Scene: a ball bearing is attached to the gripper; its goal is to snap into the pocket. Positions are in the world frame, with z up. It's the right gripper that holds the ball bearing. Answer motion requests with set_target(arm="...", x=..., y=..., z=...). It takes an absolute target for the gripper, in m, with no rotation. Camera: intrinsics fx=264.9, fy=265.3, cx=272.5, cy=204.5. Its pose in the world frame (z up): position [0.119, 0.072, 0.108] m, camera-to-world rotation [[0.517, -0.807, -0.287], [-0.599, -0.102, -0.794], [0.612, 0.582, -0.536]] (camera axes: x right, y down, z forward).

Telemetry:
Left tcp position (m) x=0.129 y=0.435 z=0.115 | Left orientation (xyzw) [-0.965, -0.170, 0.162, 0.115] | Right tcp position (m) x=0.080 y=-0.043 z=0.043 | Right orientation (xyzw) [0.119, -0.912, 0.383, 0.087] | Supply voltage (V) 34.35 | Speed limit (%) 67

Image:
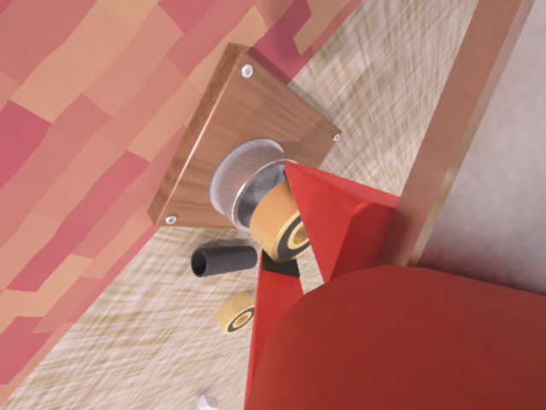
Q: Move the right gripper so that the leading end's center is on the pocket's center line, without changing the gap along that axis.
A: set_target(arm="right", x=0.080, y=-0.043, z=0.043)
